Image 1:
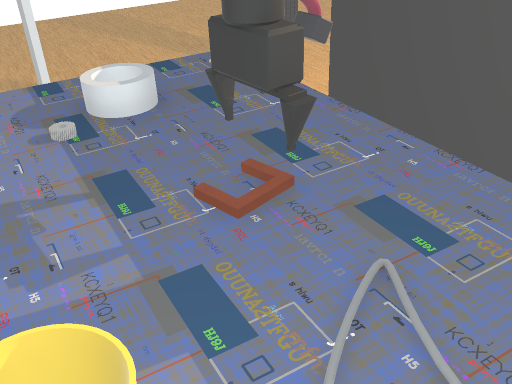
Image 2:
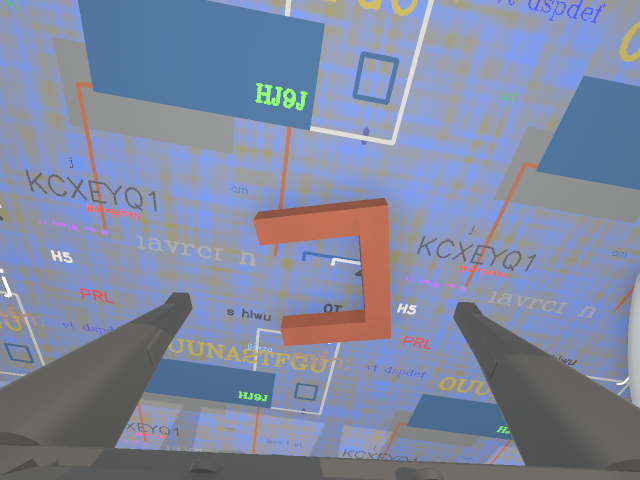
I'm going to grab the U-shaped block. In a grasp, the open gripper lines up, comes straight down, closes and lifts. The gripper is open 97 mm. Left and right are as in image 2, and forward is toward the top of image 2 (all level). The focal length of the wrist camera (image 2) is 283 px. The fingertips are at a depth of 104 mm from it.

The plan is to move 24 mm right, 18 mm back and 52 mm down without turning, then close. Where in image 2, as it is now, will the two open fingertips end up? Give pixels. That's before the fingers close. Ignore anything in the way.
(280, 267) and (453, 273)

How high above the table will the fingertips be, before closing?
6 mm

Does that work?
Yes.
